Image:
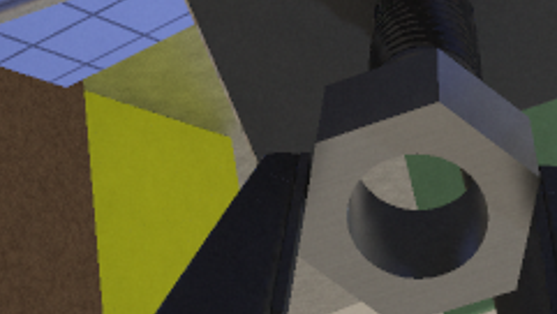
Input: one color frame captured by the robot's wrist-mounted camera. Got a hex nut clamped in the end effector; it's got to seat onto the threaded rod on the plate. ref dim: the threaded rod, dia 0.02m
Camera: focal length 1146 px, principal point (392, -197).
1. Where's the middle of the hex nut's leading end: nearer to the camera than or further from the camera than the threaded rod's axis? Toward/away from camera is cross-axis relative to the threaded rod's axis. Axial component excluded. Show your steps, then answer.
Leading end at (417, 153), threaded rod at (425, 103)
Gap along the axis ≈ 8.8 mm
Pushed straight on, it lands at (417, 126)
Its miss has a component of 23.0 px further from the camera
Scale that way ≈ 5.6 px/mm
Offset = 23.0 / 5.6 = 4.1 mm
=> Further
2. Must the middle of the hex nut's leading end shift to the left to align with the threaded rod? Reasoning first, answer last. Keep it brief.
Leading end at (417, 153), threaded rod at (425, 103)
Gap along the axis ≈ 8.8 mm
Pushed straight on, it lands at (417, 126)
Its miss has a component of 8.1 px to the left
Scale that way ≈ 6.09 px/mm
Offset = 8.1 / 6.09 = 1.3 mm
=> No
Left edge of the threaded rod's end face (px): (370, 103)
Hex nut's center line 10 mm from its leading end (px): (417, 189)
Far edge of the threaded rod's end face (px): (426, 153)
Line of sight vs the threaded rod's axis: 27°
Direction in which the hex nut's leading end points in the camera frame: [0.02, -0.24, 0.97]
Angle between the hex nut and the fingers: 0°
